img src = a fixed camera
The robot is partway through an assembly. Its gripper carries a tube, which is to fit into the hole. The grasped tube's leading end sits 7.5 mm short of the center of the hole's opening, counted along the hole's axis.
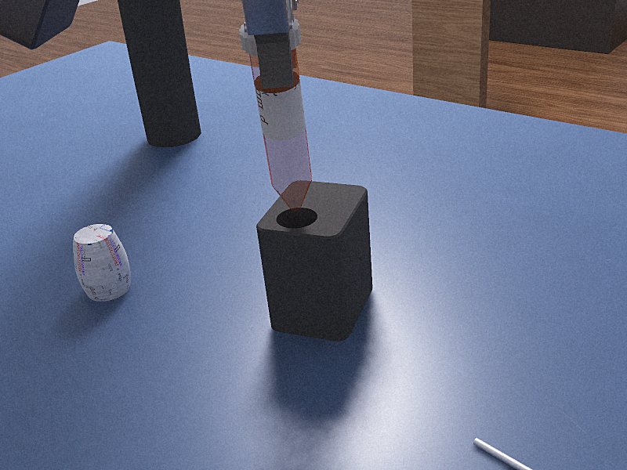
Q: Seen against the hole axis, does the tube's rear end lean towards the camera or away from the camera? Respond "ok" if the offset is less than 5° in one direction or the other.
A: towards

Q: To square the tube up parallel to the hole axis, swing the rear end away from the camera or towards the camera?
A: away

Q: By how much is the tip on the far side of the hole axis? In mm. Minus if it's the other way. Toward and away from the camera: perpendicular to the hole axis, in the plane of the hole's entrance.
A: -0.3

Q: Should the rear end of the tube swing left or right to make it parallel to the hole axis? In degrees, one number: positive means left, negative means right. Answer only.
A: -1

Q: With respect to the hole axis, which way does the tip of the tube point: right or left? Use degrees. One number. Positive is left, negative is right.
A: -1

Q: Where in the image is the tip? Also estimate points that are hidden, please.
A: (295, 208)

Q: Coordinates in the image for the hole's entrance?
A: (296, 217)

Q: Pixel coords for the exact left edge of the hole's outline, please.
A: (276, 220)

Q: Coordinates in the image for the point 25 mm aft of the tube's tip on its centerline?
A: (291, 178)

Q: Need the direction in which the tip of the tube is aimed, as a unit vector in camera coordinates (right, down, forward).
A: [0.09, 0.73, 0.67]

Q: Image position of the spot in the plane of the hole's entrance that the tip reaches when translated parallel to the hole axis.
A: (296, 217)

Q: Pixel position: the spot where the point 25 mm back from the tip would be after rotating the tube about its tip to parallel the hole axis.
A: (291, 174)

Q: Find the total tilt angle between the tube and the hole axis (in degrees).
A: 11
